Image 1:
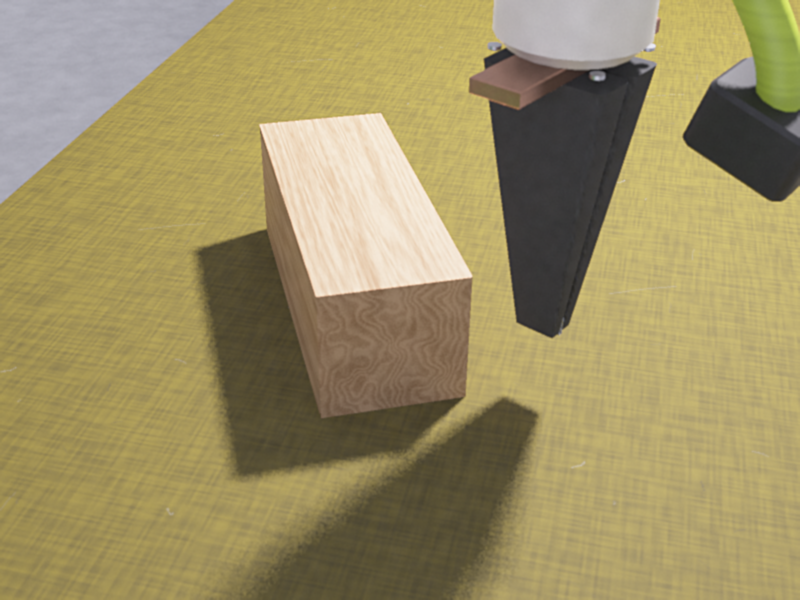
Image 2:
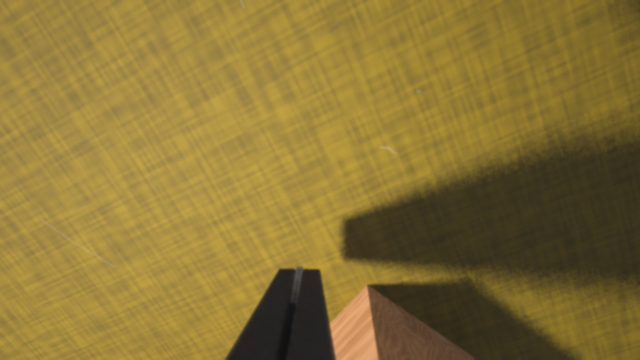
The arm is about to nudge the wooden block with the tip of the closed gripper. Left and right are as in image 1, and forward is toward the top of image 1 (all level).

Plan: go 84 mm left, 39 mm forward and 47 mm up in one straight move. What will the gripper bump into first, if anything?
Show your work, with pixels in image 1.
Path of the gripper's tip: (542, 326) to (339, 176)
Height above the table: 30 mm to 77 mm
After 27 mm, a finger hits the wooden block at (458, 252).
Answer: The wooden block
